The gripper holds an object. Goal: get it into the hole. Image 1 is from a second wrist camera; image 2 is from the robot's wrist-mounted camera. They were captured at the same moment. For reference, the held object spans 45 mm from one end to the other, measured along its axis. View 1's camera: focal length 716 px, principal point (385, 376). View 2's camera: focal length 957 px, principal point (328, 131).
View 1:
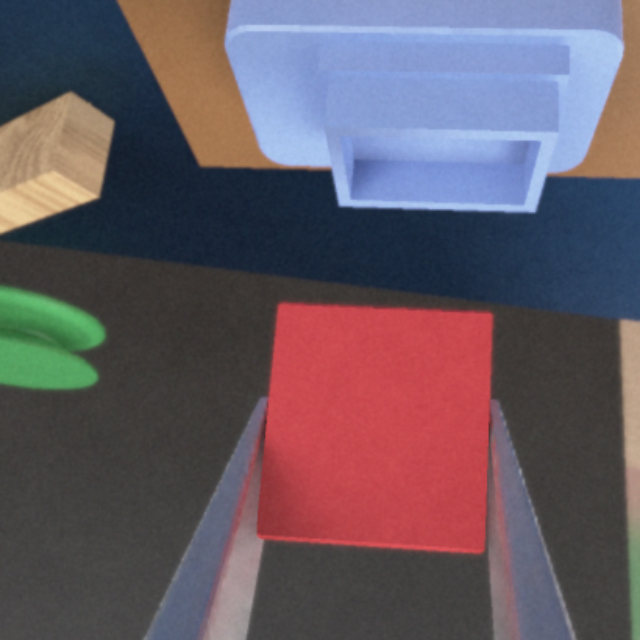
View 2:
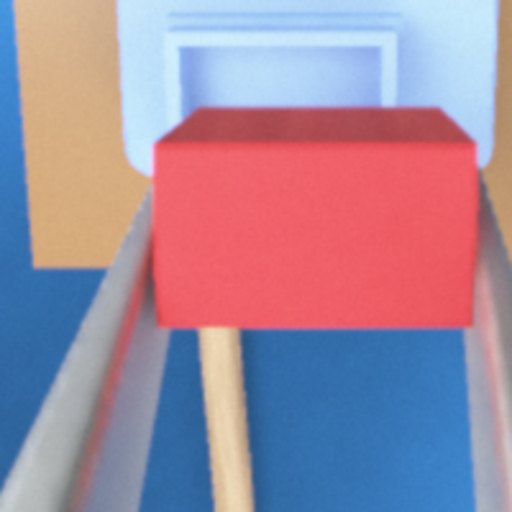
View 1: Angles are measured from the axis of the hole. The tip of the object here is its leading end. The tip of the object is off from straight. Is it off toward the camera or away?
toward
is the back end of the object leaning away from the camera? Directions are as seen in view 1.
yes
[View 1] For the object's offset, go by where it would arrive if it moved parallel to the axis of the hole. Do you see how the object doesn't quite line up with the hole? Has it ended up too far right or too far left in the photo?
It's ended up too far left.
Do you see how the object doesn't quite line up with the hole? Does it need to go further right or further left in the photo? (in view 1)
It needs to go further right.
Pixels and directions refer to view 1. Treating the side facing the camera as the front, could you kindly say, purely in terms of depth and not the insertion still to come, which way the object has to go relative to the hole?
Toward the back
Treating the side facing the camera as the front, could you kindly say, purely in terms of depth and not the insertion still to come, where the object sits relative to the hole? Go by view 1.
In front of it
